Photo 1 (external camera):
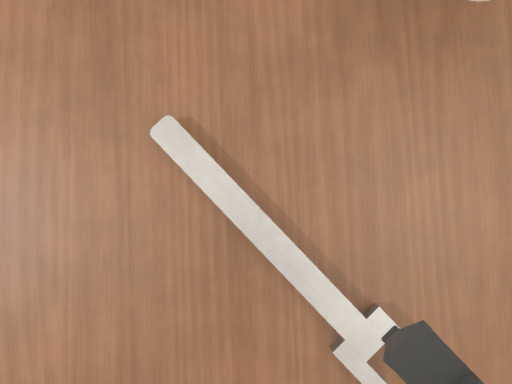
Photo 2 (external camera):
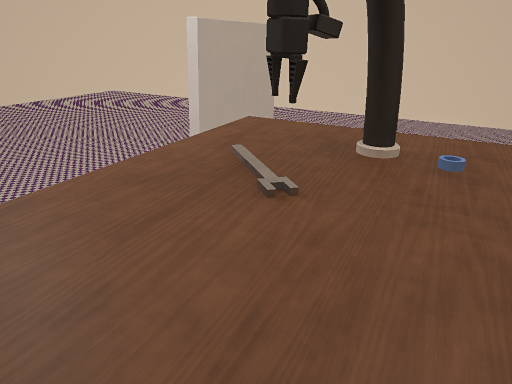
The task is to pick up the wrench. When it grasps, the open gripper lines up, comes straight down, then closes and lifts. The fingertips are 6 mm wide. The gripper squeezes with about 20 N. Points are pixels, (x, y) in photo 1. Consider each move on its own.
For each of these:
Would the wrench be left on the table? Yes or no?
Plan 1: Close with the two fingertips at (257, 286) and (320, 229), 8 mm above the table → No
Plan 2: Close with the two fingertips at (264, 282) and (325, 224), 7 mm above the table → No
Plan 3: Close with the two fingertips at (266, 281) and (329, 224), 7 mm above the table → No
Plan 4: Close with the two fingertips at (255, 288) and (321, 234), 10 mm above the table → No
